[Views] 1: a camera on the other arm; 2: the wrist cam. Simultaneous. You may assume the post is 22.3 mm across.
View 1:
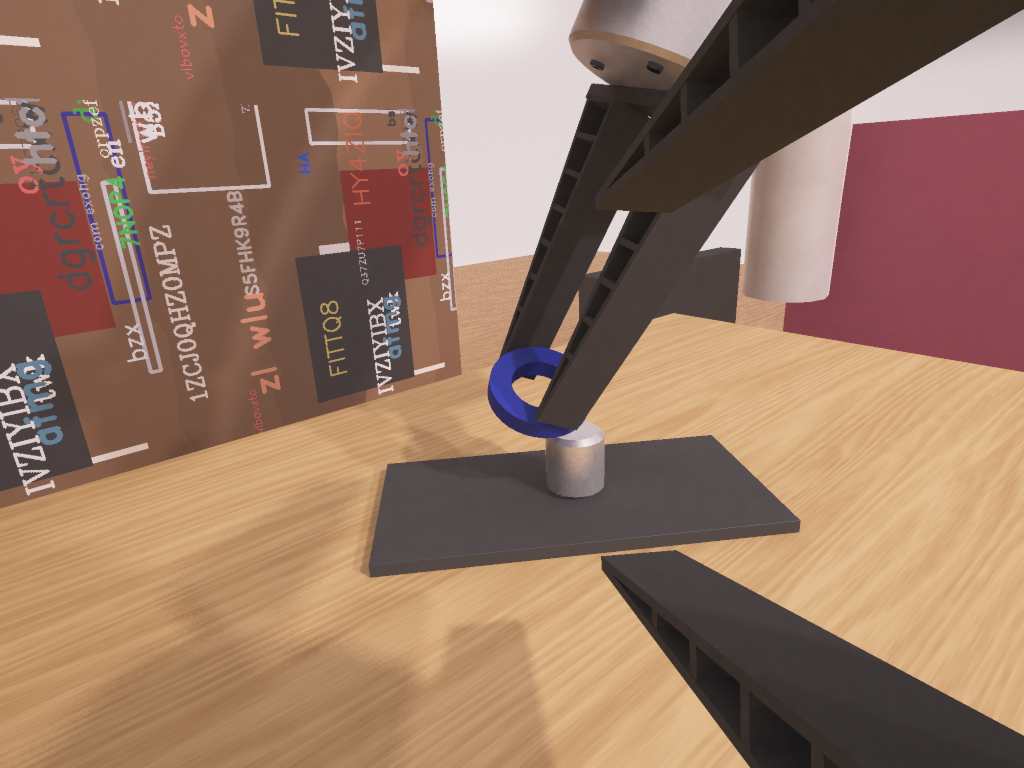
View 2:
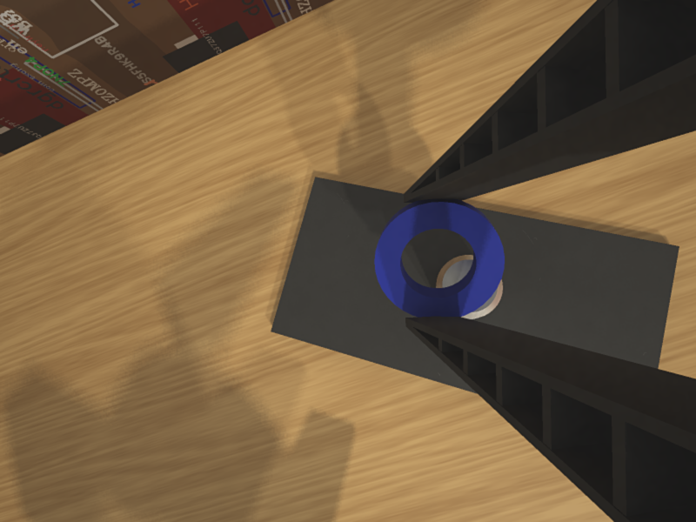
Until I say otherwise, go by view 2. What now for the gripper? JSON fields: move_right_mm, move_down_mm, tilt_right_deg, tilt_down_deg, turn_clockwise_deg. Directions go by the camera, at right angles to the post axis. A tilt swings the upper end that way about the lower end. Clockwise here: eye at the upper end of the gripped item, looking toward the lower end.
{"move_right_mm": 10.7, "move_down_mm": 8.5, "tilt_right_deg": 0, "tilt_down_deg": -30, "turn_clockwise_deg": 0}
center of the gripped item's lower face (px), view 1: (538, 397)
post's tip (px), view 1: (574, 429)
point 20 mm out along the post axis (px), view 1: (574, 379)
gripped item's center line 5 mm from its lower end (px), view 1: (540, 388)
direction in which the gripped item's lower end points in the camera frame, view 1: [-0.15, 0.67, 0.73]
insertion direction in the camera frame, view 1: [0.05, 0.94, 0.33]
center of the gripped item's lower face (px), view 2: (436, 256)
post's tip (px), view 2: (469, 285)
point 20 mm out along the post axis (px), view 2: (475, 278)
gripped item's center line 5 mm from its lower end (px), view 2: (437, 261)
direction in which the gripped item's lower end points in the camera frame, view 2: [0.18, -0.35, 0.92]
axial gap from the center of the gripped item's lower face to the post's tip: 12 mm
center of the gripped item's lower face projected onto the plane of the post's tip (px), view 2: (436, 262)
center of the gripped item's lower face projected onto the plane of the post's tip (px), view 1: (539, 427)
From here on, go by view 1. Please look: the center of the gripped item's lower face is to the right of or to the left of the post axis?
left
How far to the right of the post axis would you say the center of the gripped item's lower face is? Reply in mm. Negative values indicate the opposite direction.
-13
